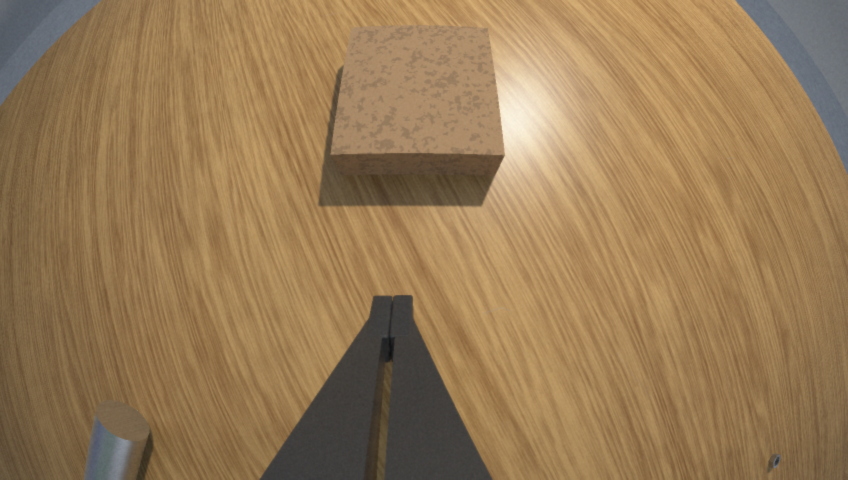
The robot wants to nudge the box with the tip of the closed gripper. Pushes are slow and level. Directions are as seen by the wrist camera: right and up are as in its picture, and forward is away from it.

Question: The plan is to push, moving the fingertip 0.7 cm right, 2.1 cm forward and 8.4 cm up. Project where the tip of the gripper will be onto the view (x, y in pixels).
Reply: (414, 114)

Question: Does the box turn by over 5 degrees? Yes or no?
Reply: No
